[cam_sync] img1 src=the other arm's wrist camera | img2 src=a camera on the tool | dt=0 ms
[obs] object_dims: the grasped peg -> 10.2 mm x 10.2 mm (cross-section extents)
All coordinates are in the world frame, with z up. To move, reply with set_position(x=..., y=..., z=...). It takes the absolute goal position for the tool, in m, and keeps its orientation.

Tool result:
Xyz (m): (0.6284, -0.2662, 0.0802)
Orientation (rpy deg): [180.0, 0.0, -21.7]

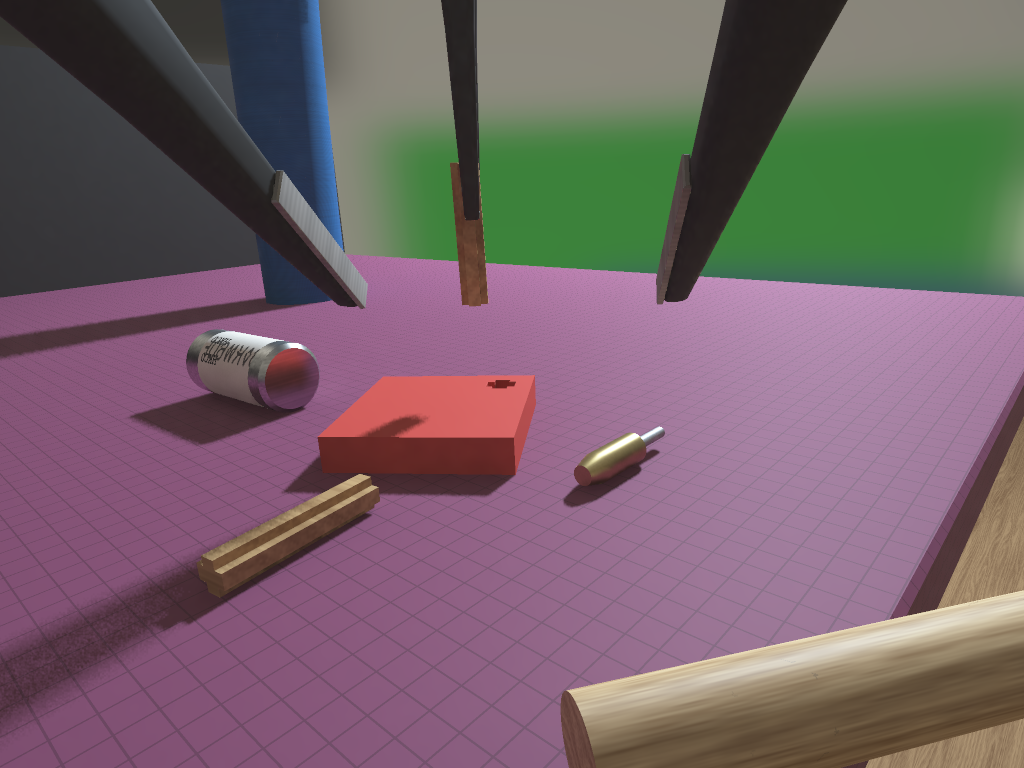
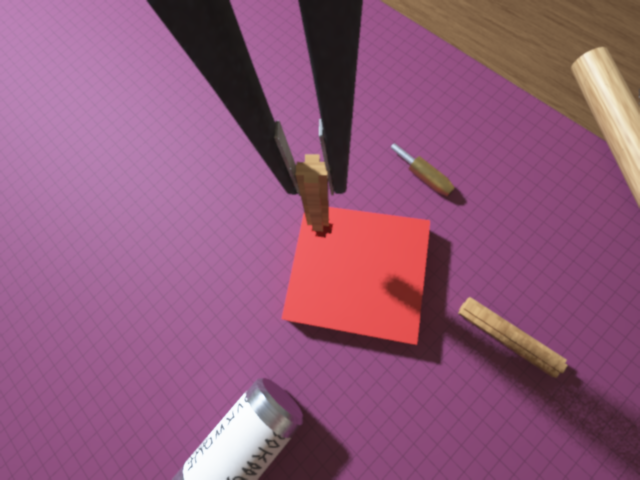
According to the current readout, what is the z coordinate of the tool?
0.0802 m

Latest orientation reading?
[180.0, 0.0, -21.7]
